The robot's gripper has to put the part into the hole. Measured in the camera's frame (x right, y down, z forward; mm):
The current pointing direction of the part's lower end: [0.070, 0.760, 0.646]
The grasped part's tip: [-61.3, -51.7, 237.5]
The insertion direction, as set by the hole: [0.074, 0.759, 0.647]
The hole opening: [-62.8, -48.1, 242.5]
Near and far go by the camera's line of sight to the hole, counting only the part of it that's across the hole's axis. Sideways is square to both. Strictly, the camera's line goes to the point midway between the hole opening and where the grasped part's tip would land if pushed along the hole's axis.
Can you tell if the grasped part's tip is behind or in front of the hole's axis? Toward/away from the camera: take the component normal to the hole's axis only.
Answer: in front
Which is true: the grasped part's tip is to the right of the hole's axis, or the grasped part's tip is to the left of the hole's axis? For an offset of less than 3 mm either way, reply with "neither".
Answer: neither
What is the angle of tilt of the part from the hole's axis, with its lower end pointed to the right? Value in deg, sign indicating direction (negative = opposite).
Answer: -0.2
